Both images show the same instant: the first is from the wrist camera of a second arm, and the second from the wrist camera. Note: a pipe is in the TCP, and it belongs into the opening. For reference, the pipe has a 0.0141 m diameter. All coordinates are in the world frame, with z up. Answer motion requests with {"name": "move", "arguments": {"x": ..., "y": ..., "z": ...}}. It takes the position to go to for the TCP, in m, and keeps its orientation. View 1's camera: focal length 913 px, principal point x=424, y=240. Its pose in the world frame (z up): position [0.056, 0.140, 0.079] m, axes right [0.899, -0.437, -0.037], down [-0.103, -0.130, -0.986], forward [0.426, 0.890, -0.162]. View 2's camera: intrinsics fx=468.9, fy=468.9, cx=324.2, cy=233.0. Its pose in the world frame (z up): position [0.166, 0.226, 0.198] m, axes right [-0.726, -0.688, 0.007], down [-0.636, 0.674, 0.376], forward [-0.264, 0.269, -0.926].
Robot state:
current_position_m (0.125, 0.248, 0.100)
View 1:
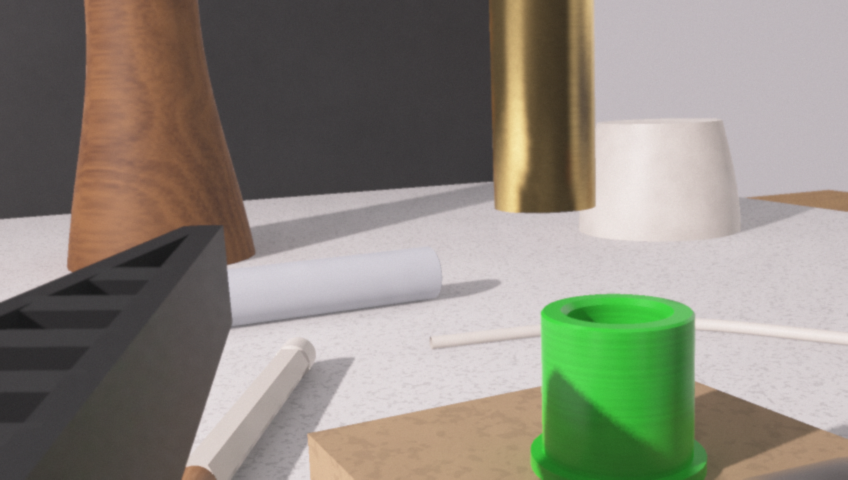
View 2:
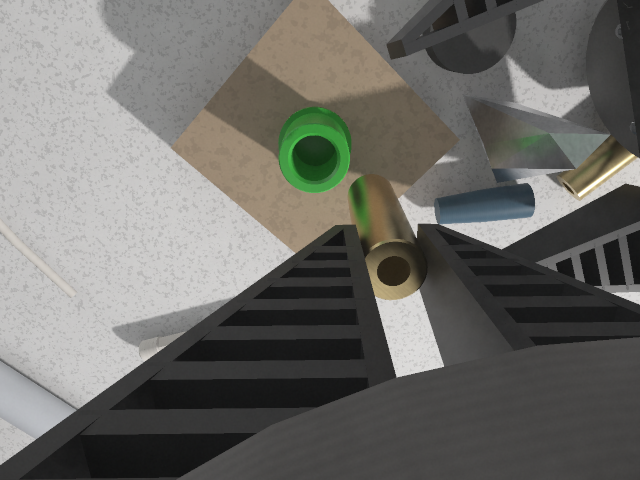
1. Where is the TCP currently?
(0.125, 0.248, 0.100)
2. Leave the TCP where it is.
{"name": "move", "arguments": {"x": 0.125, "y": 0.248, "z": 0.100}}
